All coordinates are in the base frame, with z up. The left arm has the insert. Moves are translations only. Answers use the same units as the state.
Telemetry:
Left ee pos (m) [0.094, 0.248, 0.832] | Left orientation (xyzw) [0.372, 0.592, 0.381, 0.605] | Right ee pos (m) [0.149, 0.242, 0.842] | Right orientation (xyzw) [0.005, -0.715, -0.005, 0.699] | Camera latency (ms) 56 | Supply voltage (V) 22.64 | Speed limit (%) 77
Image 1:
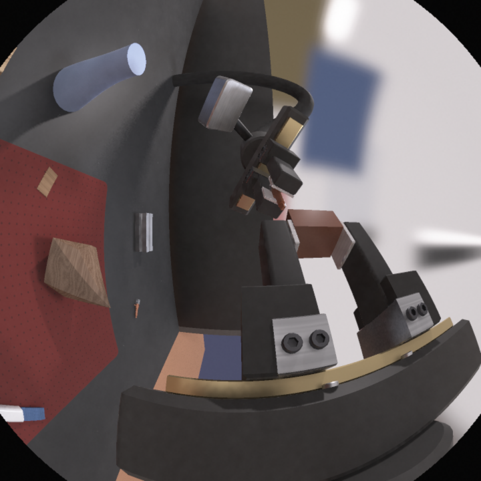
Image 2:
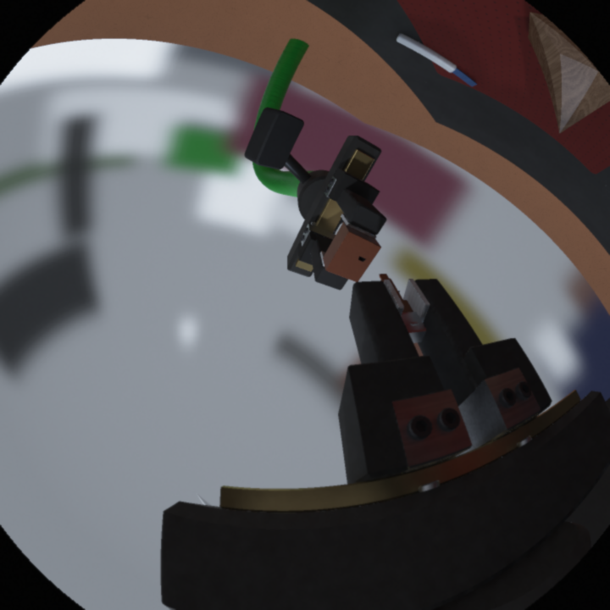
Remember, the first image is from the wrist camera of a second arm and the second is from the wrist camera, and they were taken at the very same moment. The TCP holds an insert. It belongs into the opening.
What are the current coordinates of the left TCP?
[0.094, 0.248, 0.832]
